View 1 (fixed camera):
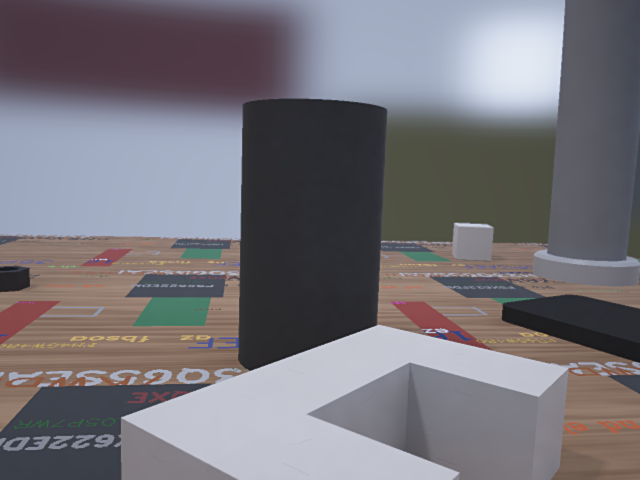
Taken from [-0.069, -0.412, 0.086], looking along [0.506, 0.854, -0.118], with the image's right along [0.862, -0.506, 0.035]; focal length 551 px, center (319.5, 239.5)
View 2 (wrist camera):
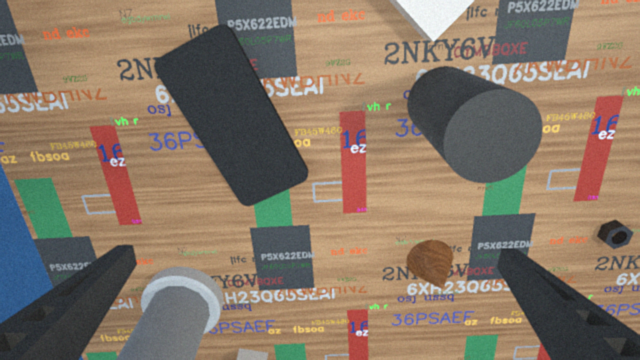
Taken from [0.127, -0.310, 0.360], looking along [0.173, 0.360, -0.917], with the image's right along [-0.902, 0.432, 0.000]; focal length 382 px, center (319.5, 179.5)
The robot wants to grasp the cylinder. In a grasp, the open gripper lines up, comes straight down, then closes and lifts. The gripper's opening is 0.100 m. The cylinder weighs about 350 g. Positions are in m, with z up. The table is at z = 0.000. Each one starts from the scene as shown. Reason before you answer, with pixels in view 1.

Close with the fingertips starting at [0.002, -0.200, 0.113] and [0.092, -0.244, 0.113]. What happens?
Open fingertips: [203, 101] and [455, 112]
Their height above the table: 0.113 m
Way in: clear.
The fingers overlap it by 0.003 m from their tips.
They meet a corner or a slope.
That's too steep for friction to hold.
Answer: It slips out as the fingers close.

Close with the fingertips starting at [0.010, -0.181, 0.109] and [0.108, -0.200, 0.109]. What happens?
Open fingertips: [207, 117] and [414, 131]
Their height above the table: 0.109 m
Way in: clear.
The fingers overlap it by 0.007 m from their tips.
Width at the pads: 0.064 m
Once gripped, the pads press on it head-on.
Weight: about 350 g
Center of mass: [310, 236], 0.002 m horizontally from the middle of where it's gripped
The pads can hold that.
Answer: It's held firmly, and lifts cleanly.
